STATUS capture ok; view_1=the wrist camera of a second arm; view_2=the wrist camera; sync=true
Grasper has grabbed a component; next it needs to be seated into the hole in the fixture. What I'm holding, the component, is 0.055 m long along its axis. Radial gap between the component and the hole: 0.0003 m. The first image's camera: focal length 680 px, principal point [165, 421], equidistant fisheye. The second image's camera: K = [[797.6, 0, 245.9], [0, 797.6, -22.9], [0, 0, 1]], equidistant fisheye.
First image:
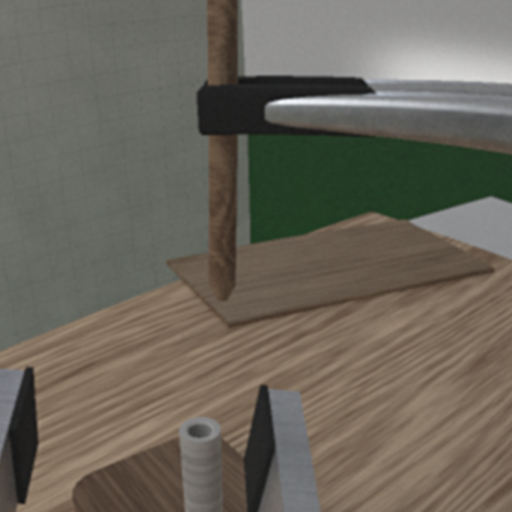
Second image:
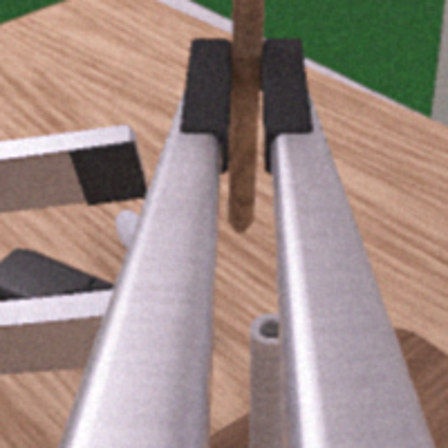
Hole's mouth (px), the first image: [199, 429]
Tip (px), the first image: [222, 299]
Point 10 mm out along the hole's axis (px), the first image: [197, 389]
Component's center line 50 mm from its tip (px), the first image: [222, 6]
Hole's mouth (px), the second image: [271, 328]
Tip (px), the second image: [240, 230]
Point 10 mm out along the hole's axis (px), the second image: [272, 295]
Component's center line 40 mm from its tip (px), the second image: [247, 34]
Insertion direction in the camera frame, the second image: [0.00, 0.92, 0.39]
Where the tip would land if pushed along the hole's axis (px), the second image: [241, 350]
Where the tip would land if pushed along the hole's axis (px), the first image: [226, 448]

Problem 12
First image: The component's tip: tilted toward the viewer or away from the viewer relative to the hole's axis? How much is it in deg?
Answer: Toward, 1 degree

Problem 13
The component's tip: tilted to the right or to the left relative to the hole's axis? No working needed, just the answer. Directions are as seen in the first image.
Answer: Left

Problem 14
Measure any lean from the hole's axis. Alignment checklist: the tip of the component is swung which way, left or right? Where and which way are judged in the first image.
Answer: left

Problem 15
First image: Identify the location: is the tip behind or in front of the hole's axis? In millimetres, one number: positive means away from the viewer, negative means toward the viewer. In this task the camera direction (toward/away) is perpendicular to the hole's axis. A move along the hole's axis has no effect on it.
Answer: -6.9
